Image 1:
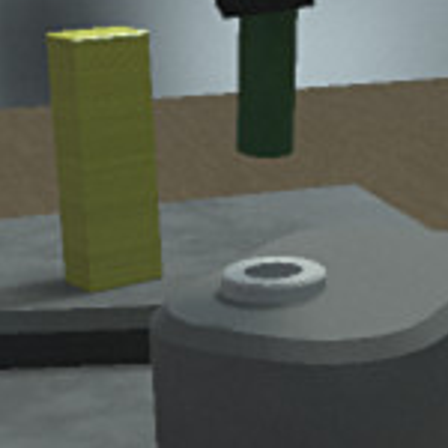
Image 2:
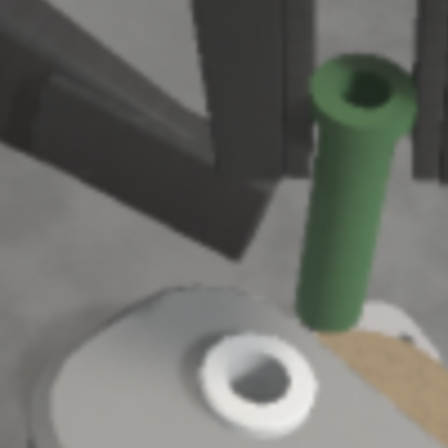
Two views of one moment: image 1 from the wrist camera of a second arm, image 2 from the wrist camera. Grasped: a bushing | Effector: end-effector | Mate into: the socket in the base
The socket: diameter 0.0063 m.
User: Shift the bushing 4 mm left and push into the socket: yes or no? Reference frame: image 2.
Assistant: No. Tilt the bushing's upper end 6° right and 3° away from the camera, pivoting on its tip. Then make that move, and slide it straight in.
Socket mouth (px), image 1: (273, 270)
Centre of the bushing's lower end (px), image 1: (264, 149)
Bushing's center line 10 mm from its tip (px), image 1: (267, 58)
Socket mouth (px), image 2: (258, 377)
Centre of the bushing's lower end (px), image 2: (328, 307)
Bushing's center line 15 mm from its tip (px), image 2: (347, 194)
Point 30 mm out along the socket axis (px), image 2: (326, 156)
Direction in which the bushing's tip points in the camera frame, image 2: [-0.13, 0.70, 0.70]
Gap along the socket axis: 12 mm
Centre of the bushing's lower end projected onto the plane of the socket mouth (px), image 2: (300, 387)
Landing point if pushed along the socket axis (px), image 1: (269, 259)

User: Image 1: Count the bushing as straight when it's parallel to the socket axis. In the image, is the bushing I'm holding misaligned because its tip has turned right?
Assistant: No
